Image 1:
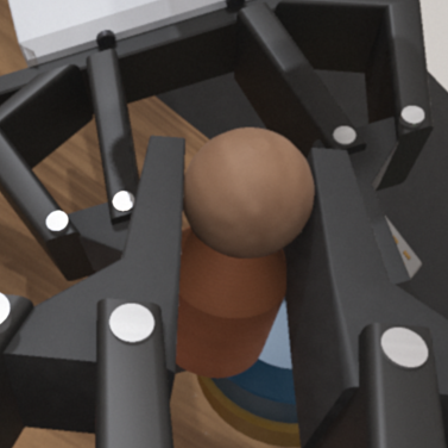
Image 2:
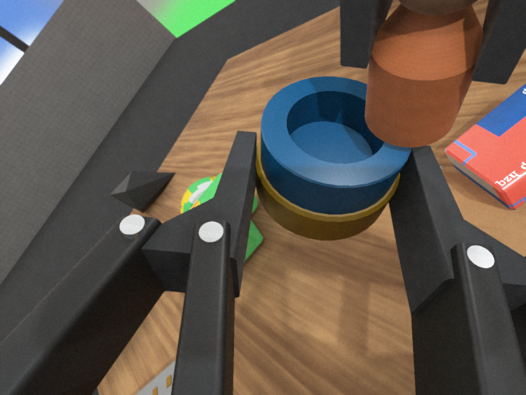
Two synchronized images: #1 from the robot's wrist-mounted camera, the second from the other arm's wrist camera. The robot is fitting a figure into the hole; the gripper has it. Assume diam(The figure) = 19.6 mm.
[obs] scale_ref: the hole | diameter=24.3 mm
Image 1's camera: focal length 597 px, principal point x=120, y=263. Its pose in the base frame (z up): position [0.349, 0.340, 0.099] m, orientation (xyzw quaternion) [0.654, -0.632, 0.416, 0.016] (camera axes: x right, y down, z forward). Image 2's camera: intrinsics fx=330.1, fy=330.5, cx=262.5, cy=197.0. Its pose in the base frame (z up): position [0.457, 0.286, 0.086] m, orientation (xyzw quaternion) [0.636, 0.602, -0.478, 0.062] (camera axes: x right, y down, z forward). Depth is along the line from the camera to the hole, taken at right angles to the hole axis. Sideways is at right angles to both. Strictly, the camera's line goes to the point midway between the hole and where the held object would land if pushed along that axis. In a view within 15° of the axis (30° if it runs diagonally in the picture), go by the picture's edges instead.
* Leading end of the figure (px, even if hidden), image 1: x=210, y=330
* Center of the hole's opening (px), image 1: x=292, y=307
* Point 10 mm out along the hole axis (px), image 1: x=296, y=282
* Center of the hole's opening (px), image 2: x=336, y=124
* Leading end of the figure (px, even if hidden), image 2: x=408, y=114
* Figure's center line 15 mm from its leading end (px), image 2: x=420, y=62
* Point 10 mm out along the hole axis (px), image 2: x=345, y=91
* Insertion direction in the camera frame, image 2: [-0.01, 0.53, 0.85]
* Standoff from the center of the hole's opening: 3.5 mm
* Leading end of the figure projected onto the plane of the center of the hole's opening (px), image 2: x=402, y=125
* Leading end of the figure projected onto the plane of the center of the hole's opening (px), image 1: x=211, y=338
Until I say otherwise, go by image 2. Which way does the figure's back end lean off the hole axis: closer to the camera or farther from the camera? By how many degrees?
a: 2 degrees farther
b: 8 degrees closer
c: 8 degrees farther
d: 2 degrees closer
b
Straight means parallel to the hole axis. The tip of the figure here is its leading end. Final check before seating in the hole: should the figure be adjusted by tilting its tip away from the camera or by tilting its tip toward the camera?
It should be adjusted by tilting its tip 8° toward the camera.
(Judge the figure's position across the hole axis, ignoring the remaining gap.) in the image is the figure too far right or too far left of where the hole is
too far right
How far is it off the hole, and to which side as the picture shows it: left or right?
14.9 mm to the right
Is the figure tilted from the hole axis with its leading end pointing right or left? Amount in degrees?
10 degrees right
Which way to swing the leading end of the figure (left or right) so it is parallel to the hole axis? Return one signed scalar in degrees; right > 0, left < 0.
-10
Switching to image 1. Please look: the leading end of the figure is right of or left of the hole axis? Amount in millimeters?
14.6 mm left
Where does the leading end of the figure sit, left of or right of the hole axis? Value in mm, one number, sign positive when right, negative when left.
-14.6
